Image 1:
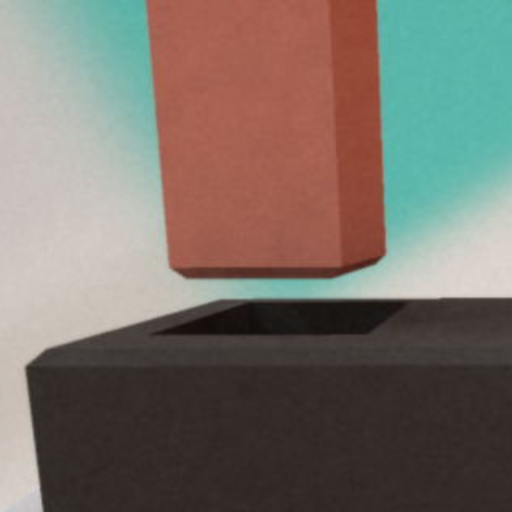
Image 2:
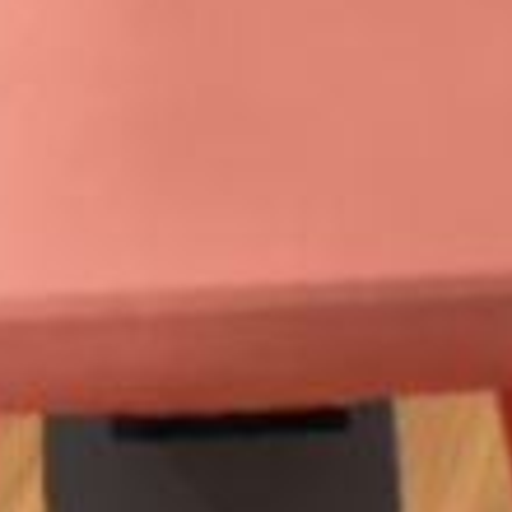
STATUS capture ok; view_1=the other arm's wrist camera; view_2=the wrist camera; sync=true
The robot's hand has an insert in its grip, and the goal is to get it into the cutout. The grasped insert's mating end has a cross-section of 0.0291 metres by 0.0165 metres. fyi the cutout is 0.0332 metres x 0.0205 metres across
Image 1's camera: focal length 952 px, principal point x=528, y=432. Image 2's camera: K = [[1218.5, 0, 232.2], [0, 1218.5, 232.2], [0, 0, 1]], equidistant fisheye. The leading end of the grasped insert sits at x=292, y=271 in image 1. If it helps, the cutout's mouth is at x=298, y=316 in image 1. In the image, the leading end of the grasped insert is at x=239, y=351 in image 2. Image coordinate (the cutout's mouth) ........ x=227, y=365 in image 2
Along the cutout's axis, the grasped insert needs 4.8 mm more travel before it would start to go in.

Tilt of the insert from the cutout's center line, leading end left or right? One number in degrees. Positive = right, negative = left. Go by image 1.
0
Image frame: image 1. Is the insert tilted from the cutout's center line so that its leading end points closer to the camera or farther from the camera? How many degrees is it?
0°
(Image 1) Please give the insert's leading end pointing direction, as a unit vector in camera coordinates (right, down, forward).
[0.00, 0.97, 0.22]
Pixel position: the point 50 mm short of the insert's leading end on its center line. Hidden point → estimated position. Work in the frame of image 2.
x=233, y=236
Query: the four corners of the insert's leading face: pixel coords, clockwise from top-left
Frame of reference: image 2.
x=140, y=306, x=334, y=296, x=341, y=397, x=143, y=407
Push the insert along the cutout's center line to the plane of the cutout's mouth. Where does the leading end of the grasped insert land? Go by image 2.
x=240, y=359
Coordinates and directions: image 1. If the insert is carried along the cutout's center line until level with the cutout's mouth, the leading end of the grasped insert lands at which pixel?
x=295, y=314
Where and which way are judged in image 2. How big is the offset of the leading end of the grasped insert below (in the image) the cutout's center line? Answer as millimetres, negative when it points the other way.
-1
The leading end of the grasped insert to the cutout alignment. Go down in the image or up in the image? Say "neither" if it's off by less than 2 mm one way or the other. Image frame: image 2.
neither
